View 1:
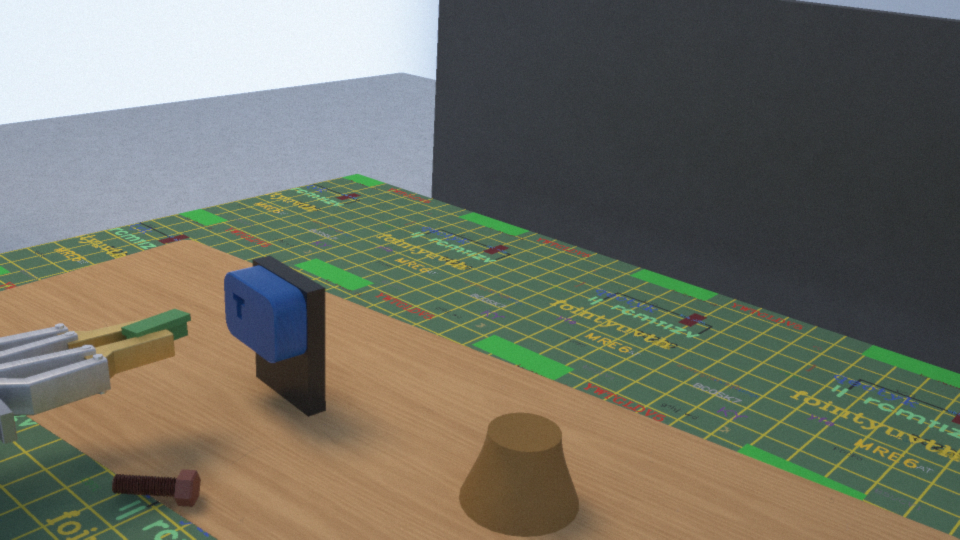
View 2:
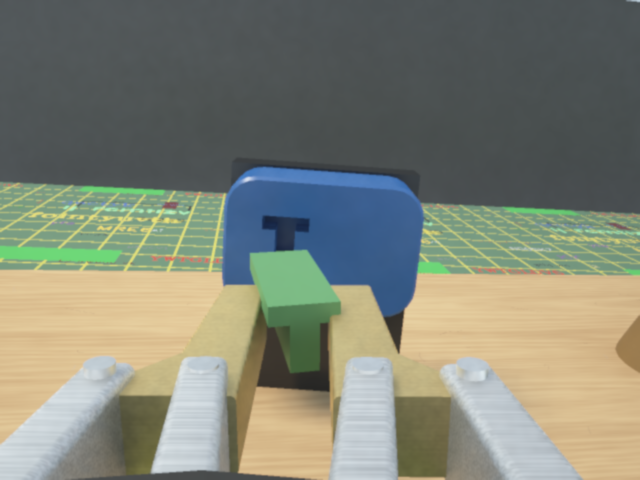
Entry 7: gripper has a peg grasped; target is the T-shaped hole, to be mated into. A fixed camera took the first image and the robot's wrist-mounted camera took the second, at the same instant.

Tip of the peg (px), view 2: (278, 278)
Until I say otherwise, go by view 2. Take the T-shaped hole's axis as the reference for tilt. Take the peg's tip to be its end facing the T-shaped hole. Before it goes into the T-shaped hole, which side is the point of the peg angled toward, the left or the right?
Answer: It's angled toward the left.
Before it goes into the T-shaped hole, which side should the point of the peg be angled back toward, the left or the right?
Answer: It should be angled back toward the right.
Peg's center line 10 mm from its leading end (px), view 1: (168, 328)
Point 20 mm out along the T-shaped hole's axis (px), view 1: (207, 315)
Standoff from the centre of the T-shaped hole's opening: 34 mm
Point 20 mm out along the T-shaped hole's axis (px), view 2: (280, 259)
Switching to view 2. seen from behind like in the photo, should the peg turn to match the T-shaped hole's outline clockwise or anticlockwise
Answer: clockwise
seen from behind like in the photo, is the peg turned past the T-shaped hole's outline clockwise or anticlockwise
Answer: anticlockwise
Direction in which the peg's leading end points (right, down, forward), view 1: [0.59, -0.26, 0.76]
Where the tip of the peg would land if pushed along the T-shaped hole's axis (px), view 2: (286, 241)
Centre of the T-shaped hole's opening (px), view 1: (239, 307)
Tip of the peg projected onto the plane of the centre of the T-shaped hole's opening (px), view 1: (239, 308)
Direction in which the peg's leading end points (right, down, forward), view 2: [-0.20, -0.26, 0.95]
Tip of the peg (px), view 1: (183, 322)
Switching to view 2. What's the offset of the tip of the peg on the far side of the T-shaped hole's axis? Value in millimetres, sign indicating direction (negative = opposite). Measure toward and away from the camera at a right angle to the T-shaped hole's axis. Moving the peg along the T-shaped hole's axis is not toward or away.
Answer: 1
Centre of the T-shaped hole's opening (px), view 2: (284, 239)
